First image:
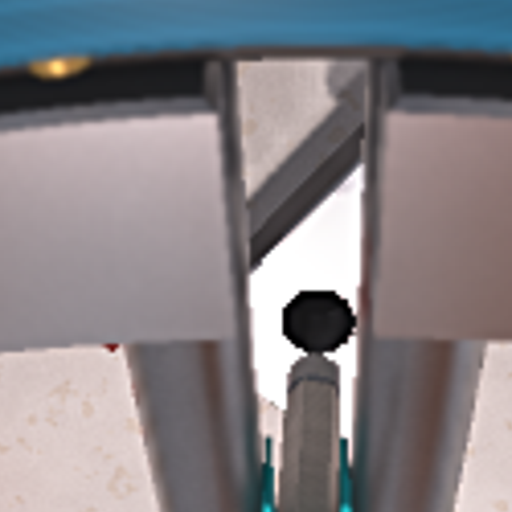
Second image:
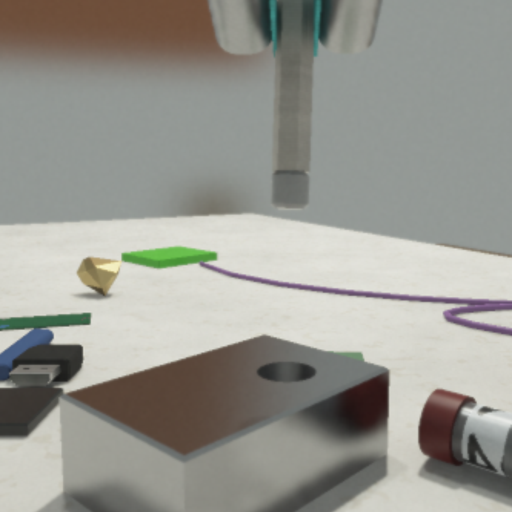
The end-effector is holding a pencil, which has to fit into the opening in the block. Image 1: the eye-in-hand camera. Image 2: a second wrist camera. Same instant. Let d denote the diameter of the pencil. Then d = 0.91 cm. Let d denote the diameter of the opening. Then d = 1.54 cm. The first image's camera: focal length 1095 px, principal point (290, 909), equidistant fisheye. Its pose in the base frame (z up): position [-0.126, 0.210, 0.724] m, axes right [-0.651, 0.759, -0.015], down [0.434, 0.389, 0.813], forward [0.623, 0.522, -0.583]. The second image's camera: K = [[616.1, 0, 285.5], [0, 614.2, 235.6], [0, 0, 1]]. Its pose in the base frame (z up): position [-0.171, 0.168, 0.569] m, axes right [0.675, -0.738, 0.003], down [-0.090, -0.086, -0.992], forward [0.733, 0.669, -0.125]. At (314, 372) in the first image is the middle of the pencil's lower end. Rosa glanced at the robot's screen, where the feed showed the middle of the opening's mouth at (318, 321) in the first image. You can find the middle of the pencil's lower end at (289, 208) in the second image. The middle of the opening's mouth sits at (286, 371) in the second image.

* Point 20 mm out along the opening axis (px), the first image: (318, 363)
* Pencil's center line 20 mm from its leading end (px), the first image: (311, 443)
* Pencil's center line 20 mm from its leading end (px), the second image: (292, 123)
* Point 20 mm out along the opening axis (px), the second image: (286, 295)
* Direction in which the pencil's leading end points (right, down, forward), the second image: [-0.03, 1.00, 0.01]
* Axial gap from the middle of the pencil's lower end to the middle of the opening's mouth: 42.9 mm
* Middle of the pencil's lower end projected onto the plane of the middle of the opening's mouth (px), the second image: (288, 384)
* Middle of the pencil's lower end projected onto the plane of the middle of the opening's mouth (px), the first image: (314, 280)

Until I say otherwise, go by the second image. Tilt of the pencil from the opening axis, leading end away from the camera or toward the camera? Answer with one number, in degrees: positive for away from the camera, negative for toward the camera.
-6.9

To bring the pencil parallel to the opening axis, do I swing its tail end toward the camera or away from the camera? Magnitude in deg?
6.9 degrees toward

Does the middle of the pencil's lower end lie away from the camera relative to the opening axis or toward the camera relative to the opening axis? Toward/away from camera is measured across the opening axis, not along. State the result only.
Toward

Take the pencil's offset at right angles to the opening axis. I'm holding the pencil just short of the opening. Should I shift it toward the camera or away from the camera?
I should shift it away from the camera.

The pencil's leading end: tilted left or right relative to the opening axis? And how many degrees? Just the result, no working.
1.6 degrees left

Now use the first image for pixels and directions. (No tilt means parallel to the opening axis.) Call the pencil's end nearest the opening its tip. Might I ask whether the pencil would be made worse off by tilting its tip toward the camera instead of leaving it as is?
Yes

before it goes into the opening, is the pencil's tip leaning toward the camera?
yes

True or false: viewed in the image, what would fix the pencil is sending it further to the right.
True
